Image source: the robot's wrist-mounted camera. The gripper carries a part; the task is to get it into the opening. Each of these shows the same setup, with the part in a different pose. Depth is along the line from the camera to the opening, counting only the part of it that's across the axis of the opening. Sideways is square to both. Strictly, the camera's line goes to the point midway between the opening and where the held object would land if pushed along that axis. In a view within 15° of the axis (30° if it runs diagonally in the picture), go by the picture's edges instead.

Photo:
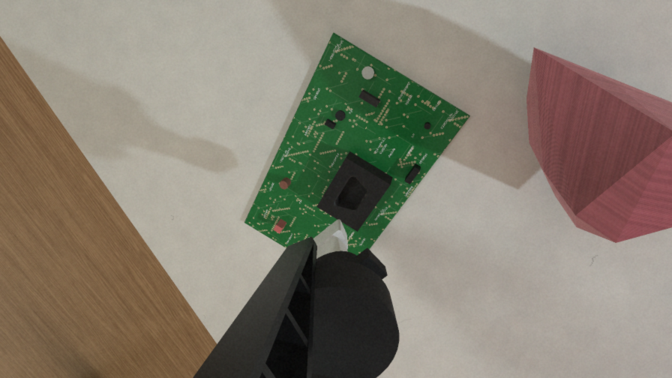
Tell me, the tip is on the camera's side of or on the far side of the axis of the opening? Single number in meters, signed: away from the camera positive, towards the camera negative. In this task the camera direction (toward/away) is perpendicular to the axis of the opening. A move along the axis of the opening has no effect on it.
+0.0090

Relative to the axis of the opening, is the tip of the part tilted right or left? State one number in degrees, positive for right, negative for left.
-12

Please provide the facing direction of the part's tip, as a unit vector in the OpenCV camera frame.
[-0.01, -0.36, 0.93]

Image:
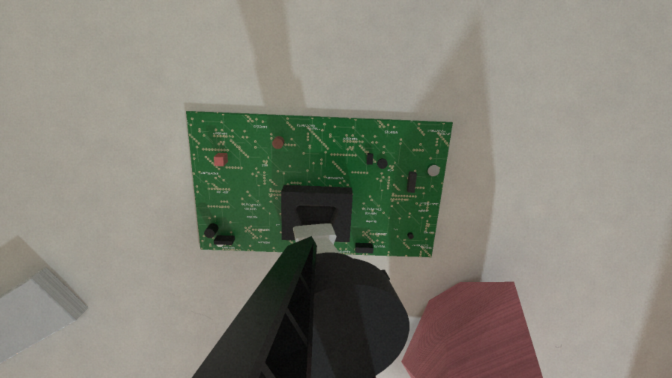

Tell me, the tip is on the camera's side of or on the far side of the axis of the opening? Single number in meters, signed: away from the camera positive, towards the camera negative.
+0.0030

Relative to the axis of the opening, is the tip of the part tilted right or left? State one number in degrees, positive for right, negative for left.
-11

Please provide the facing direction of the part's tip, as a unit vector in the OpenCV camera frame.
[-0.20, -0.36, 0.91]

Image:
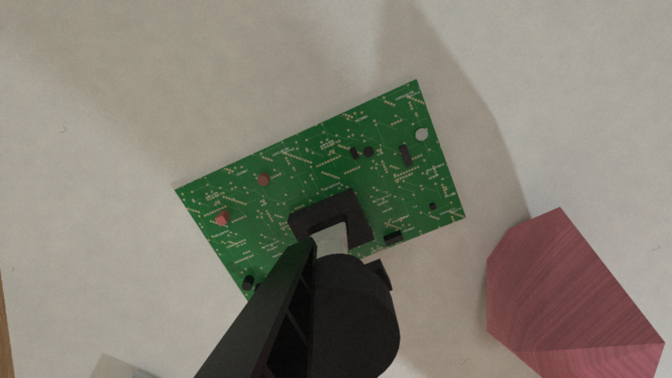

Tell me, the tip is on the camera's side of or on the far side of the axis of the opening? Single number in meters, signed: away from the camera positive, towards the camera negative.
0.0000

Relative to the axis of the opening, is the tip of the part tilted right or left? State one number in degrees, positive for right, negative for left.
0

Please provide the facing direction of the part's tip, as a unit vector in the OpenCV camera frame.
[-0.01, -0.36, 0.93]

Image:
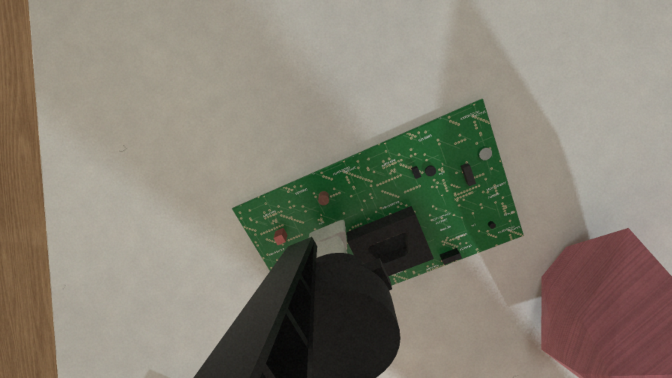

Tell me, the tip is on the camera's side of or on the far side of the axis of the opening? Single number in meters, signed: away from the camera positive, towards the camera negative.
-0.0140

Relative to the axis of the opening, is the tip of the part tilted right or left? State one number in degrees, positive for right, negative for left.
0

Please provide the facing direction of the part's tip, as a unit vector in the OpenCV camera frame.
[-0.02, -0.38, 0.93]

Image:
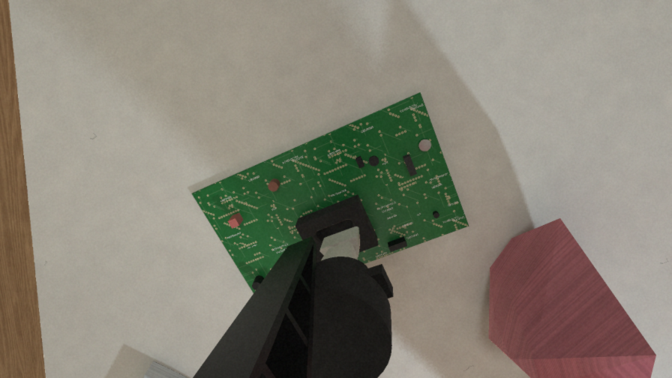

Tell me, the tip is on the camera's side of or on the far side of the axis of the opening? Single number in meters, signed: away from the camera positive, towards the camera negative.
-0.0046

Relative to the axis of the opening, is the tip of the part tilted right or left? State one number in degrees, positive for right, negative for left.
+4

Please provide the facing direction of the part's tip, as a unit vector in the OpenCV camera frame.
[0.12, -0.33, 0.93]

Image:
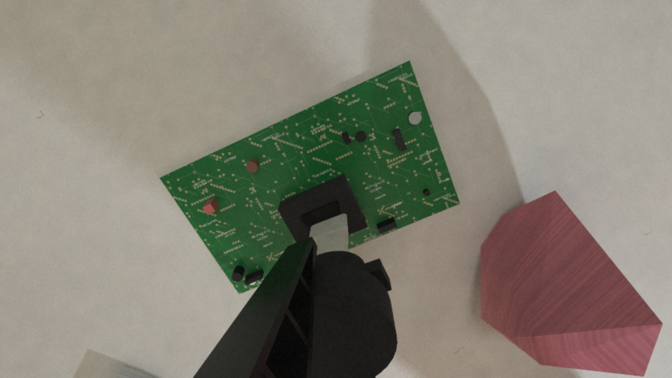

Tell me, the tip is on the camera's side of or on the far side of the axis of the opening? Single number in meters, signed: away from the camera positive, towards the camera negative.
+0.0030

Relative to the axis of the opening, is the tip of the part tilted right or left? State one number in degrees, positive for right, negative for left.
+3

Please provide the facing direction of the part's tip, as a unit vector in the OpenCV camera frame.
[0.01, -0.44, 0.90]
